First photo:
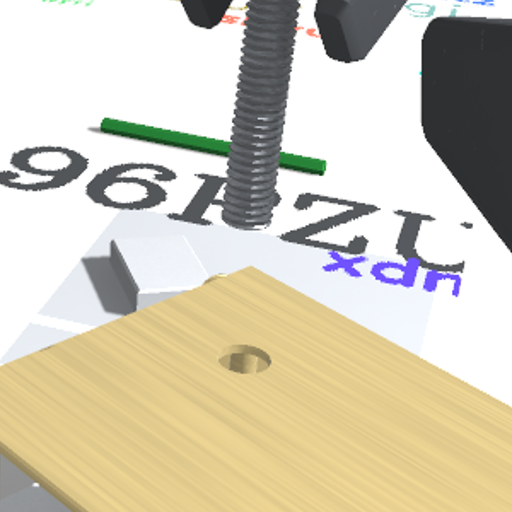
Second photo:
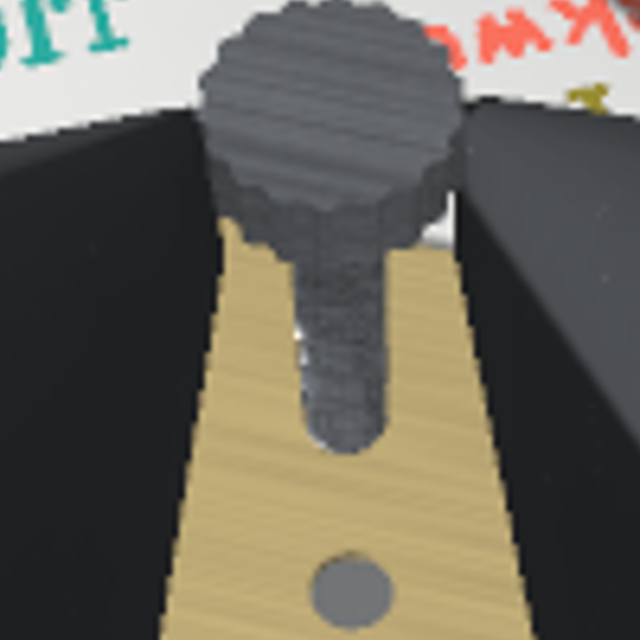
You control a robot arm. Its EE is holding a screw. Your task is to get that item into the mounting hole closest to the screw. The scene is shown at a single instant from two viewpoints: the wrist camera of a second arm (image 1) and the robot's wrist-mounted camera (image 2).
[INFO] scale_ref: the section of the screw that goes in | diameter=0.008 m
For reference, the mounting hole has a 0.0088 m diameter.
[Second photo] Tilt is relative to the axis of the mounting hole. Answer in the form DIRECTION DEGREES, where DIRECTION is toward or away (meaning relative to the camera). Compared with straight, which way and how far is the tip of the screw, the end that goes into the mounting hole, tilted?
away 3.2
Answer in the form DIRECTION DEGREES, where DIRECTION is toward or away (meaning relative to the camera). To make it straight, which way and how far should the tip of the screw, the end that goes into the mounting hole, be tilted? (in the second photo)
toward 3.2
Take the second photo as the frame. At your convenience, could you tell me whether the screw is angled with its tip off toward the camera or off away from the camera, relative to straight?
Away
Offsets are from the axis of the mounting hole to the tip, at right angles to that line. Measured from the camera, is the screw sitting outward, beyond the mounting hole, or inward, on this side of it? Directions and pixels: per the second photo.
Outward
